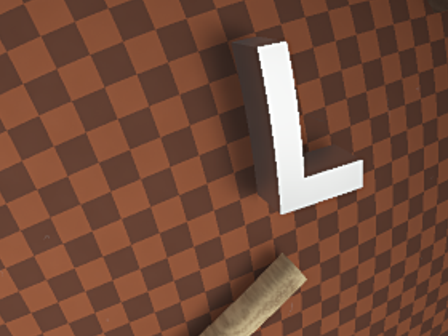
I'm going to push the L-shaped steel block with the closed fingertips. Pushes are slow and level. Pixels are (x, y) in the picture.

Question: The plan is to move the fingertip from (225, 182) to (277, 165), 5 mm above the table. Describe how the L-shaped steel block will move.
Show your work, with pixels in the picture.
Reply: In the picture, it goes mostly right.
The center of mass is at (290, 141). Projected to the push's height, it's at (281, 136).
The push's line passes below the center of mass.
Pushing right, below the center of mass, turns it counterclockwise.
Answer: It slides, and turns counterclockwise by about 25° (seen from above).
